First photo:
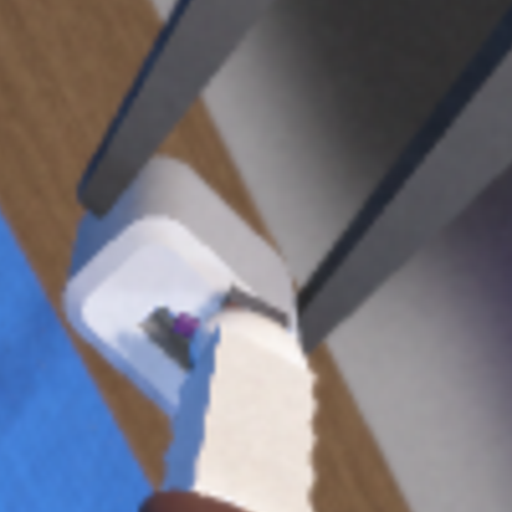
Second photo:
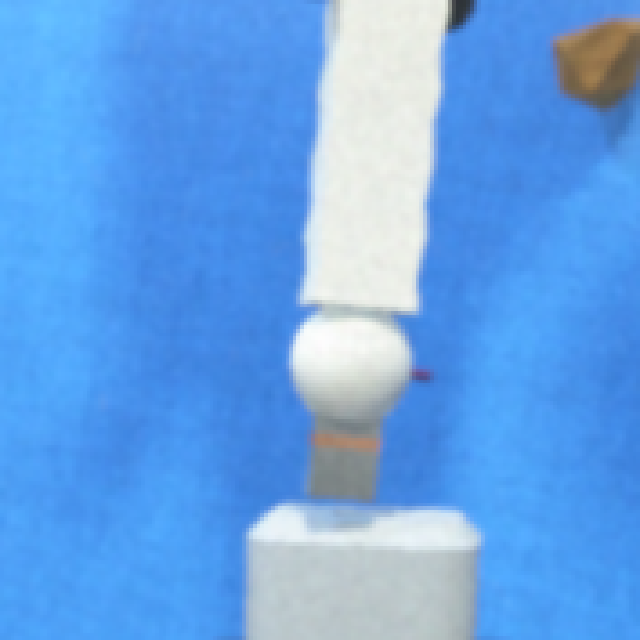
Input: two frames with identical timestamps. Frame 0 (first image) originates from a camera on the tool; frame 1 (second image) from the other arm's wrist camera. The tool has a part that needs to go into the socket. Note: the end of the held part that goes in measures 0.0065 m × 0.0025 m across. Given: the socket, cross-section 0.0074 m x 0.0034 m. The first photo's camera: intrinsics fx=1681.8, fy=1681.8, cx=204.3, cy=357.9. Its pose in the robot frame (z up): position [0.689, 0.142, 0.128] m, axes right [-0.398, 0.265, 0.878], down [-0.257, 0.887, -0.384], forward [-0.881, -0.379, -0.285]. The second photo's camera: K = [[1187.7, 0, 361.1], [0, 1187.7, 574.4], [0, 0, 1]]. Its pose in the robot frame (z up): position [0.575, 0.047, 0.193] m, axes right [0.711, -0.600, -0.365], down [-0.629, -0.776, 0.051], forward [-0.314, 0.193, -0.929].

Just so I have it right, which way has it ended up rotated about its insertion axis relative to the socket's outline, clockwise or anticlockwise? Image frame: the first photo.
Anticlockwise
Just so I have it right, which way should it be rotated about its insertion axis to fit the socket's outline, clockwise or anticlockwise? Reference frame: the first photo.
Clockwise
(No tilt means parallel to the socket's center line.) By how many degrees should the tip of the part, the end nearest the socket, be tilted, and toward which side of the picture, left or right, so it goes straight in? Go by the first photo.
4° to the left
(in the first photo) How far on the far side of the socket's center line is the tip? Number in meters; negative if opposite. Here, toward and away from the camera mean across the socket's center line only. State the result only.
-0.004
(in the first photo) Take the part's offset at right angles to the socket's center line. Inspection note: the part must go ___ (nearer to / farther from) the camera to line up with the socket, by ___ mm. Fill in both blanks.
Farther from, 4 mm
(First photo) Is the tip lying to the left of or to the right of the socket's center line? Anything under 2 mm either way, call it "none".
right
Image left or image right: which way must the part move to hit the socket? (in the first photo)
Image left
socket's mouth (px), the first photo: (174, 340)
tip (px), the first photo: (254, 309)
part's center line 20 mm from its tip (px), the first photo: (245, 392)
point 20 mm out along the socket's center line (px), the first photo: (170, 430)
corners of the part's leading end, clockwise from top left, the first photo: (232, 283), (289, 314), (276, 335), (219, 304)
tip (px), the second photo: (338, 499)
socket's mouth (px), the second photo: (370, 513)
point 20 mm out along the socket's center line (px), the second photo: (377, 317)
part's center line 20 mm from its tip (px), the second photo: (359, 287)
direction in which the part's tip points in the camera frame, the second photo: [-0.10, 0.98, 0.15]
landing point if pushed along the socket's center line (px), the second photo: (338, 523)
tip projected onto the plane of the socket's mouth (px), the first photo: (254, 300)
